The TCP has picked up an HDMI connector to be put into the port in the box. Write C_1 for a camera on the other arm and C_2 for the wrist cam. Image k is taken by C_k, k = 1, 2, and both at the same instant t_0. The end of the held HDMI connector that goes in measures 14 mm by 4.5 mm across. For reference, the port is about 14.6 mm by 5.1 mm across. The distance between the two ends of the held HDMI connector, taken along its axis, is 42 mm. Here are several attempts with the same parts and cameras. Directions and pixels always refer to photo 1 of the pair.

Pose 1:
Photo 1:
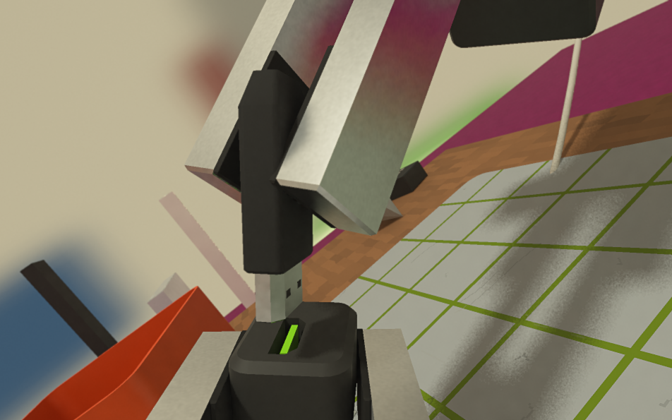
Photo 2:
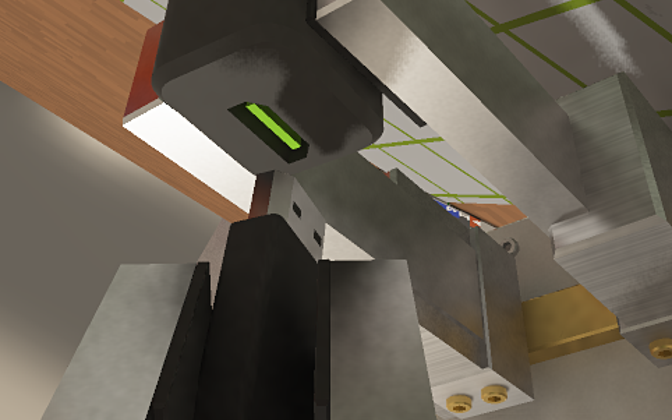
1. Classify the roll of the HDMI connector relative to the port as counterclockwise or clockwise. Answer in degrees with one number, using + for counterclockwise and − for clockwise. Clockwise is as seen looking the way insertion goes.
-7
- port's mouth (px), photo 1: (289, 334)
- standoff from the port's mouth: 8.0 mm

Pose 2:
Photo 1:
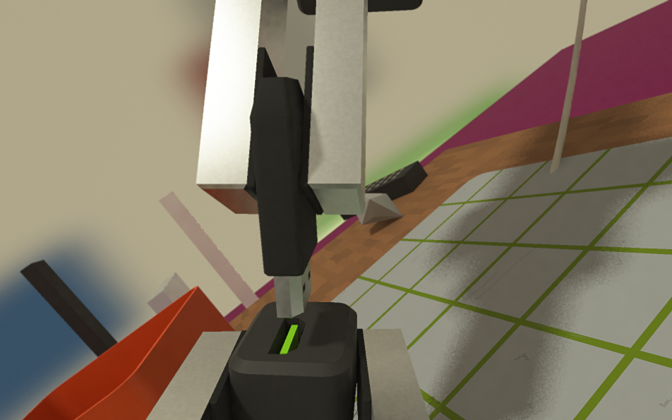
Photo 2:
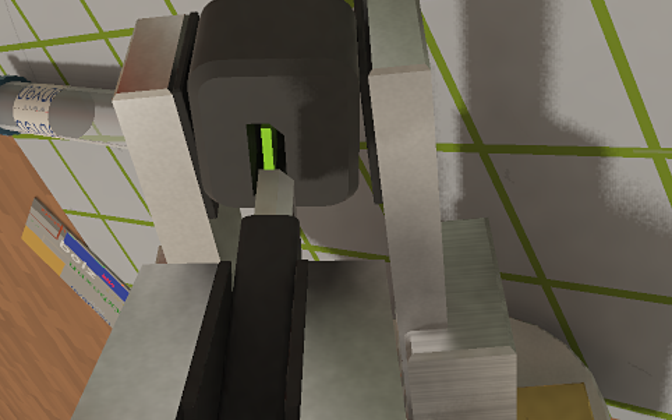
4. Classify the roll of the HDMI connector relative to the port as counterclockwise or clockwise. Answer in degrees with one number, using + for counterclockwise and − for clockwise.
0
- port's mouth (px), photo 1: (289, 334)
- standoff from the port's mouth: 7.4 mm

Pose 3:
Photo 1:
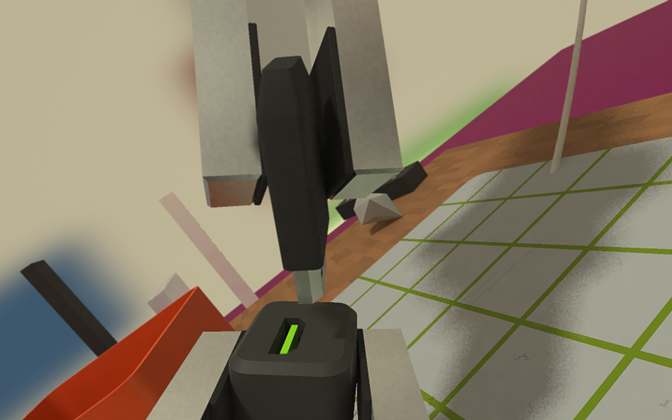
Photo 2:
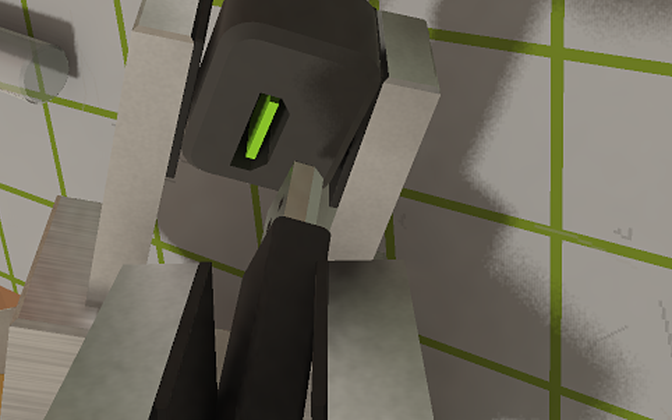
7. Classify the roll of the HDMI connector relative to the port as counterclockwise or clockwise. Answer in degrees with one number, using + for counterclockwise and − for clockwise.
2
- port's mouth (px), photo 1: (289, 334)
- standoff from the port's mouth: 10.7 mm

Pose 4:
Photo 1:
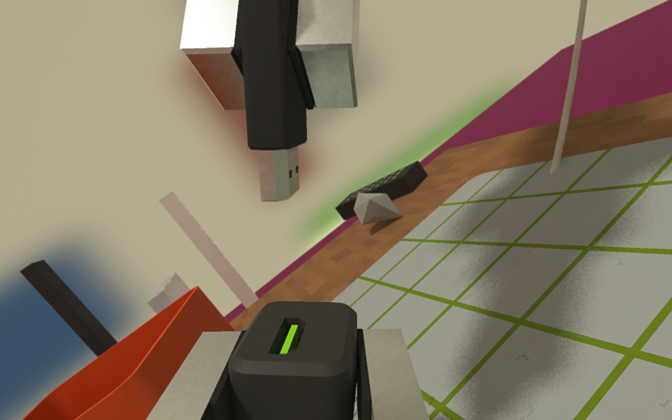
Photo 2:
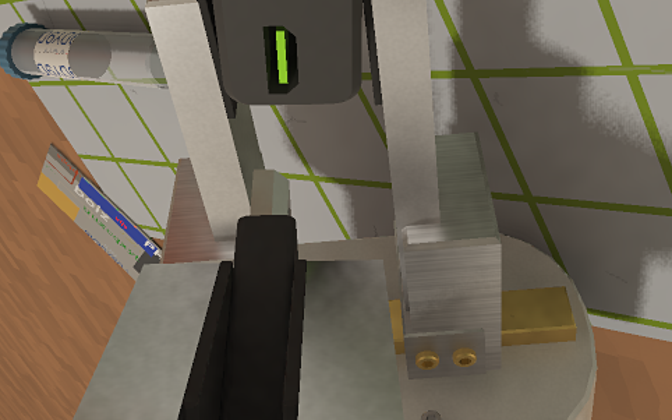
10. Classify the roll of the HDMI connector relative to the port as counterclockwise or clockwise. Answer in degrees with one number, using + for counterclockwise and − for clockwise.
0
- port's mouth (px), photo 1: (289, 334)
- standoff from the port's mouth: 28.7 mm

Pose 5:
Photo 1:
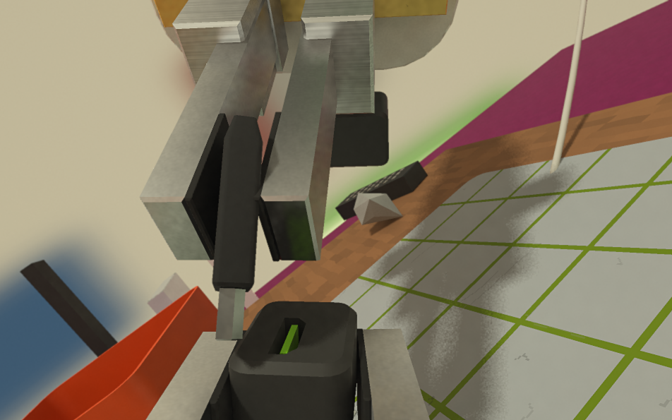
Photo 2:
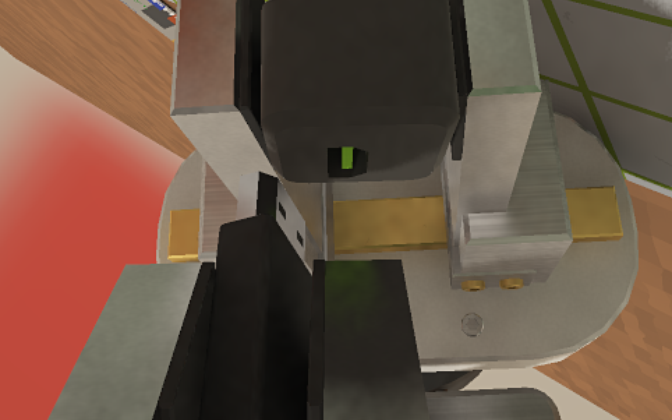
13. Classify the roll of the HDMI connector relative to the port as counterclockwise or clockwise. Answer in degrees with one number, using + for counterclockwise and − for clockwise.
19
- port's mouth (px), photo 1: (289, 334)
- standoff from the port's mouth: 3.1 mm

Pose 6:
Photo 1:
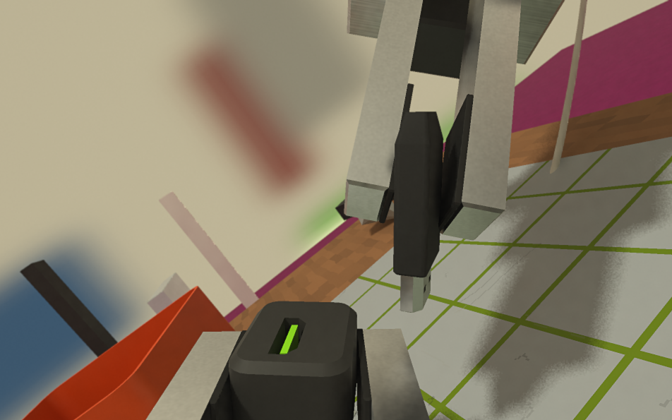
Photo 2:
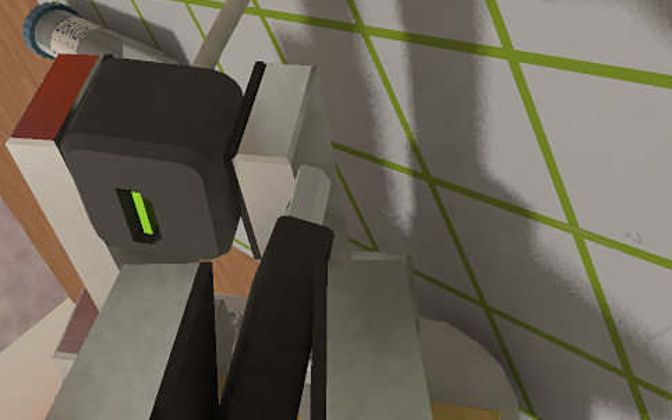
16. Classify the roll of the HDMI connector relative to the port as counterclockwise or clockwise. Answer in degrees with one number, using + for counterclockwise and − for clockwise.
-16
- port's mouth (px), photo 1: (289, 334)
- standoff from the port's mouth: 1.5 mm
